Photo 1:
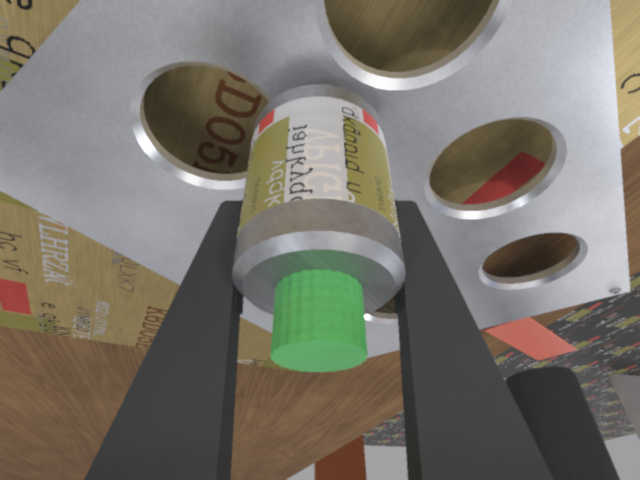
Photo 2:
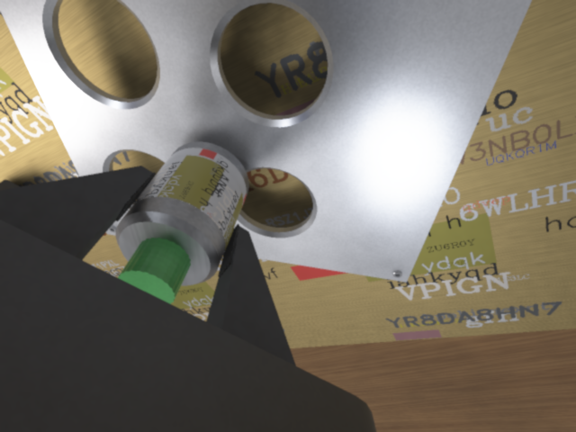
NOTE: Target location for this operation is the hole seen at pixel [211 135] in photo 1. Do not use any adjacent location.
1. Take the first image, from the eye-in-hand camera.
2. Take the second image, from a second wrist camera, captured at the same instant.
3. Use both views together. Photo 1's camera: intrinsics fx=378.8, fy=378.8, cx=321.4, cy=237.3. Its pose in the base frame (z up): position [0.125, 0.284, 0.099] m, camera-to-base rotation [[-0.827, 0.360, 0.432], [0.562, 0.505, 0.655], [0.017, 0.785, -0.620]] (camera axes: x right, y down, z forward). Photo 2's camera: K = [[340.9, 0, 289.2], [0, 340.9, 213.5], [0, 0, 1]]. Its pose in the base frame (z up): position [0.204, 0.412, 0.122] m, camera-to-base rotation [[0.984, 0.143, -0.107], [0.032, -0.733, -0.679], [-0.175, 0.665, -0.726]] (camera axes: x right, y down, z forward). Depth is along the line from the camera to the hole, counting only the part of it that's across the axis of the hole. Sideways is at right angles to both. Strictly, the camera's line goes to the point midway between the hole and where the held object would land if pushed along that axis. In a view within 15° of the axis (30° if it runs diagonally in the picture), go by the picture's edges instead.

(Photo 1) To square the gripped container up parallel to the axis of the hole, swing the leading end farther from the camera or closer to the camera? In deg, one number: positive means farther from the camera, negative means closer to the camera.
3
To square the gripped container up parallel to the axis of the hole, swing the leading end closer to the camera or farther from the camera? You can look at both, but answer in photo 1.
farther
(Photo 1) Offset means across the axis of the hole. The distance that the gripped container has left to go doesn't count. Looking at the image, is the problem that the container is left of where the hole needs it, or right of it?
It's right of it.
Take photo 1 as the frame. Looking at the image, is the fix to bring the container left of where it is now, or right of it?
The fix is to bring it left.
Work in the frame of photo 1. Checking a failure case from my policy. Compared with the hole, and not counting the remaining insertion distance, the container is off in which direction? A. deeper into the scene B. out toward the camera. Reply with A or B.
B
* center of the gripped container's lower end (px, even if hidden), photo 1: (318, 137)
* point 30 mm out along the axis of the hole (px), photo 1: (187, 226)
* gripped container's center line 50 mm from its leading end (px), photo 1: (319, 331)
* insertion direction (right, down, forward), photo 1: [-0.02, -0.78, 0.62]
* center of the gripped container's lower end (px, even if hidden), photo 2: (210, 175)
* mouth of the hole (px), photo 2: (271, 205)
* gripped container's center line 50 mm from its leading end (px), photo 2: (153, 276)
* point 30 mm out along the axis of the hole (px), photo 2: (252, 260)
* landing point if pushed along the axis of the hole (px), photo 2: (213, 170)
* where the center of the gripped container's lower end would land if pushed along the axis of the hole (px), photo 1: (318, 129)
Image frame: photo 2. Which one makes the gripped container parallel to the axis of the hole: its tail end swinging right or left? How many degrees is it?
left, 1°
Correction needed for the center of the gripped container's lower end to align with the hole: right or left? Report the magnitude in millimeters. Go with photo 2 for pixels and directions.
right, 26.9 mm
